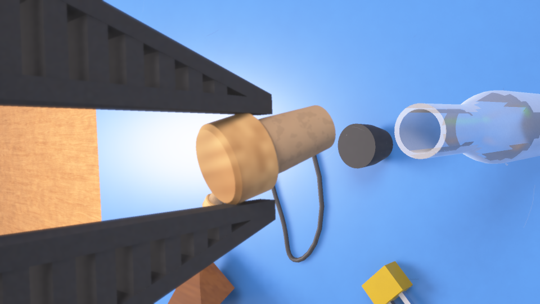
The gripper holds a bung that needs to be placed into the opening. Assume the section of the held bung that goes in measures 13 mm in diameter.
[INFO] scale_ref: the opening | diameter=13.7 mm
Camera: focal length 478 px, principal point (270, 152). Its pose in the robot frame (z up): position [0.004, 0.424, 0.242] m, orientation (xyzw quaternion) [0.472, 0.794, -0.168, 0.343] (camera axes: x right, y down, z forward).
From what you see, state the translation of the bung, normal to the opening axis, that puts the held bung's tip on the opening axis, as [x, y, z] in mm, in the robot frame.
[0.9, 2.9, 0.0]
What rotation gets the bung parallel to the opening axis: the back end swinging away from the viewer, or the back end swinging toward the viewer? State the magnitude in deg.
Toward, 13°
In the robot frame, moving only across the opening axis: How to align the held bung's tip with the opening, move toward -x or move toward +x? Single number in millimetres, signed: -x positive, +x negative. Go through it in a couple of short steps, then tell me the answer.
Move toward the bottom of the picture ≈ 2.2 mm, along [0.87, 0.50, 0.00]
Move away from the viewer ≈ -2.1 mm, along [0.50, -0.87, 0.00]
x: 2.2 × 0.87 + -2.1 × 0.5 = 0.9 mm
Answer: -0.9
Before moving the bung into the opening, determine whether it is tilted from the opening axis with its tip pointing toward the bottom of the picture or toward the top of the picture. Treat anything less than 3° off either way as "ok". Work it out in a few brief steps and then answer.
Tip at (320, 127)
20 mm back along its center line: (251, 152)
If it were straight, that would be at (260, 129)
The difference has a component of 23.5 px toward the bottom of the picture
At about 4.63 px/mm, that's 23.5 / 4.63 = 5.1 mm
Its back end leans asin(5.1 / 20) = 15° that way, so its tip points toward the top of the picture
Answer: Up
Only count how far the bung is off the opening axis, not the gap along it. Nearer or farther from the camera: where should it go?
nearer
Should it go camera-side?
Yes.
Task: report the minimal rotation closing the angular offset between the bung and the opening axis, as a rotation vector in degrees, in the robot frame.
[-4, -19, 0]
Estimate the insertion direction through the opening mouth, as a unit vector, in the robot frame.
[0.00, 0.00, -1.00]
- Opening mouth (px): (419, 131)
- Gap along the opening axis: 45.7 mm
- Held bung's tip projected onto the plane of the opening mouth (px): (412, 124)
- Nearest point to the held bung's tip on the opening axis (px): (327, 136)
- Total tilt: 20°
